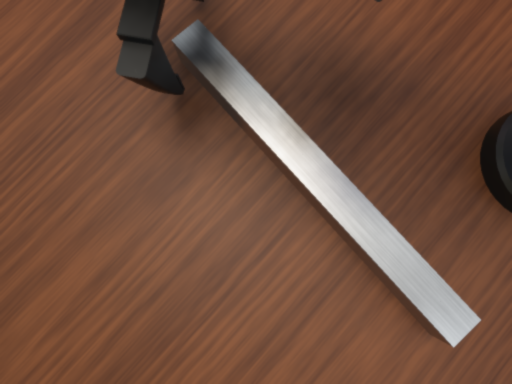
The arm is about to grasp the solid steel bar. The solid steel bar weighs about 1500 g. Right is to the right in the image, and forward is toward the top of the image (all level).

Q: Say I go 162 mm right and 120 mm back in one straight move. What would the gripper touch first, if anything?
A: The solid steel bar
